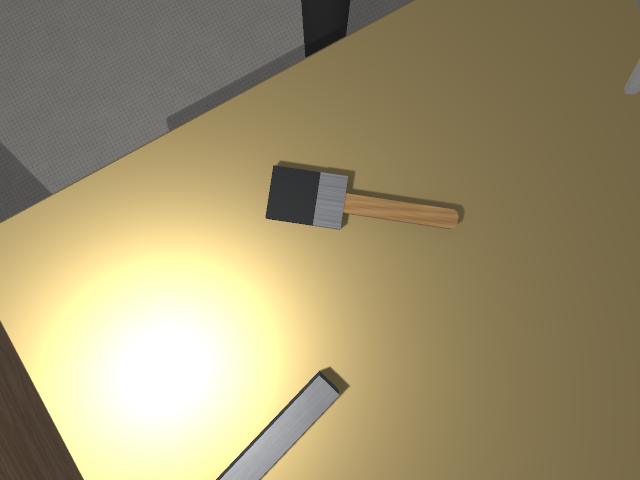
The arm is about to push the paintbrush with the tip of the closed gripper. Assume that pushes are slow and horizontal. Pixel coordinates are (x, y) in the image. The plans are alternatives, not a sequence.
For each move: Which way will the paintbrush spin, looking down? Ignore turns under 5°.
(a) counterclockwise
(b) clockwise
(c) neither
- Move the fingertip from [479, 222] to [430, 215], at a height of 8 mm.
c
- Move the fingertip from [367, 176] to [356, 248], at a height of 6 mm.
b
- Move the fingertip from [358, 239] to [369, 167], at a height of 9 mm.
a
